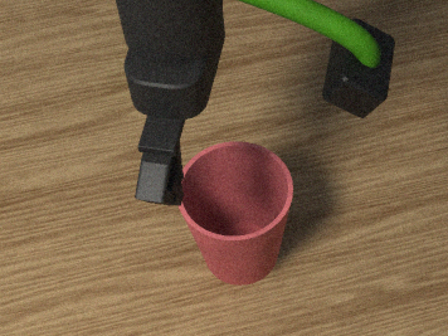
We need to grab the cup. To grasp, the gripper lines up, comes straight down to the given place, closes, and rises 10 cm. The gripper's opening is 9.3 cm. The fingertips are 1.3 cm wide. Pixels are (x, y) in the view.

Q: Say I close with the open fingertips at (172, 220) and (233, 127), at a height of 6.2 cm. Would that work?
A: No
